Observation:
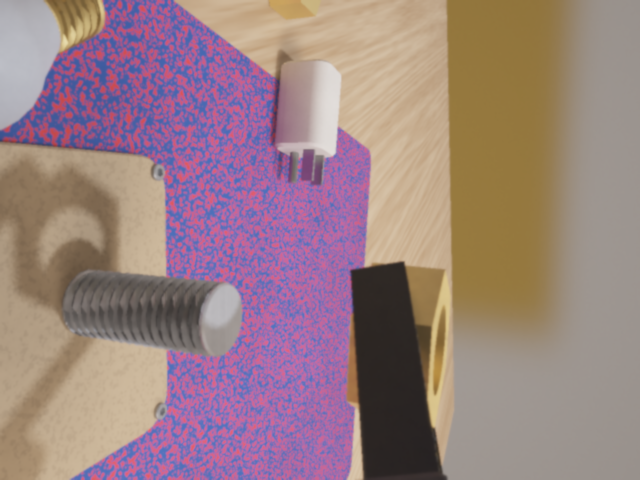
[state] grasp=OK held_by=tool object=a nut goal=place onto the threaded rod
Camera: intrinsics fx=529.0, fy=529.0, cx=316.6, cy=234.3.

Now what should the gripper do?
Swing the nut's back end 2° to the near side, pivoting on its leading end. Shift the nut 2.4 mm to the near side. Then push it straight on.
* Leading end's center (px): x=367, y=339
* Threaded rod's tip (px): x=224, y=319
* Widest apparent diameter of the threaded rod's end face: 70 px
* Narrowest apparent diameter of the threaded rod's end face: 36 px
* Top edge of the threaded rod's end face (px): x=229, y=285
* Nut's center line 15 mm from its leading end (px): x=431, y=348
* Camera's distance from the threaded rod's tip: 14.2 cm
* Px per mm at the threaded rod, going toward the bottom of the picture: 3.9
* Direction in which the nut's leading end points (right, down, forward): [-0.94, -0.07, 0.34]
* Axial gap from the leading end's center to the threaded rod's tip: 38.2 mm
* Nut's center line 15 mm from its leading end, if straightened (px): x=430, y=347
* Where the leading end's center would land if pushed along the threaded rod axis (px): x=229, y=321
